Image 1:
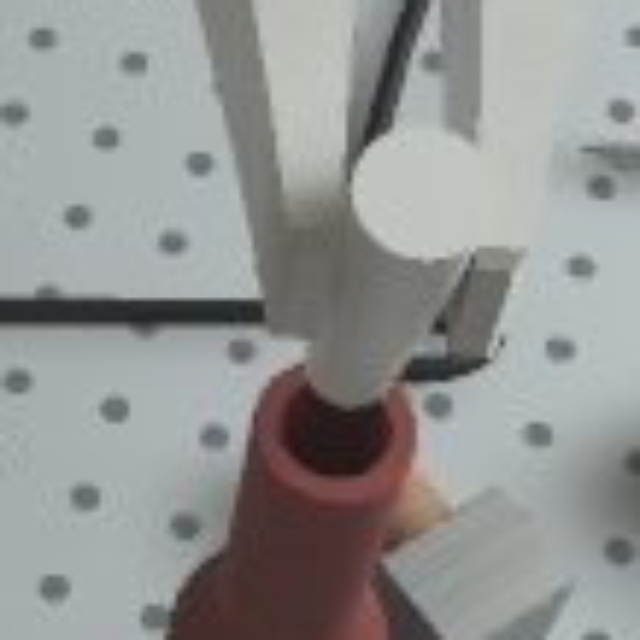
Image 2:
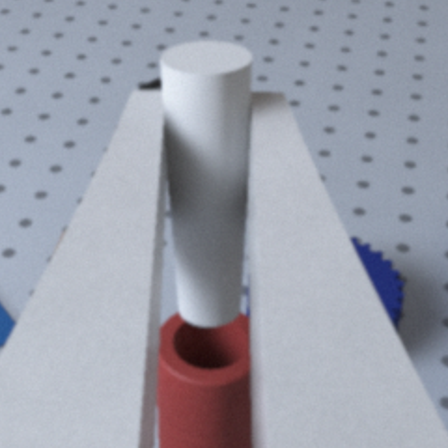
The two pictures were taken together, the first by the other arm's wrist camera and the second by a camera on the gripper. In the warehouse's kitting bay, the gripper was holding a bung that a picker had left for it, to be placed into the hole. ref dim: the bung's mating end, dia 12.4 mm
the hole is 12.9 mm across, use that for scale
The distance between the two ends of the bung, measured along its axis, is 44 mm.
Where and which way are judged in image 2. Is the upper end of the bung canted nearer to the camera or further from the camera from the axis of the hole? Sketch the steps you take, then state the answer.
If it were straight, the bung would be seen about 45° from end-on
It's seen about 54° from end-on
Its upper end leans 54 - 45 = 9° further from the camera, so its tip points nearer to the camera
Final answer: further

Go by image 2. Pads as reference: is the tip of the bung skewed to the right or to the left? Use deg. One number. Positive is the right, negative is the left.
+1

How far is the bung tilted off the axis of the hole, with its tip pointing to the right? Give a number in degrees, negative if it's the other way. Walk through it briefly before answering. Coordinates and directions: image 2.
Tip at (209, 308)
30 mm back along its center line: (207, 144)
If it were straight, that would be at (212, 161)
The difference has a component of 5.3 px to the left
At about 6.76 px/mm, that's 5.3 / 6.76 = 0.8 mm
Its upper end leans asin(0.8 / 30) = 2° that way, so its tip points to the right
Final answer: +2

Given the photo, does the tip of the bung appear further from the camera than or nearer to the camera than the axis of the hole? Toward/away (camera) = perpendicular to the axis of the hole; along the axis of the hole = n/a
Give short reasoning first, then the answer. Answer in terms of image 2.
Image 2: tip at (209, 308), hole at (210, 341)
Image 1: tip at (350, 363), hole at (335, 428)
Let g be the gap along the axis, d the offset away from image 2's camera, and s the offset to the right in image 2
s ≈ -0.1 mm
In image 2 it looks 5.4 mm out along the axis: 0.68 g + 0.73 d = 5.4
In image 1 it looks 7.3 mm out along the axis: 0.49 g - 0.86 d - 0.16 s = 7.3
Solving: g = 10.6 mm, d = -2.4 mm
Final answer: nearer

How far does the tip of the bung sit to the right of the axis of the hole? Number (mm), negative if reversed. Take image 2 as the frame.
-0.1
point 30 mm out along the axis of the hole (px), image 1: (374, 287)
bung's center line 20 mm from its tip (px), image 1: (380, 293)
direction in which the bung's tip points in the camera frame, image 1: [-0.03, 0.25, 0.97]
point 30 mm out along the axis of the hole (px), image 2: (212, 206)
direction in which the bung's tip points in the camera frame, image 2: [0.02, 0.88, 0.47]
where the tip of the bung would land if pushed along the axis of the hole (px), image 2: (209, 352)
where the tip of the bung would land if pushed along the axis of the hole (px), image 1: (337, 409)
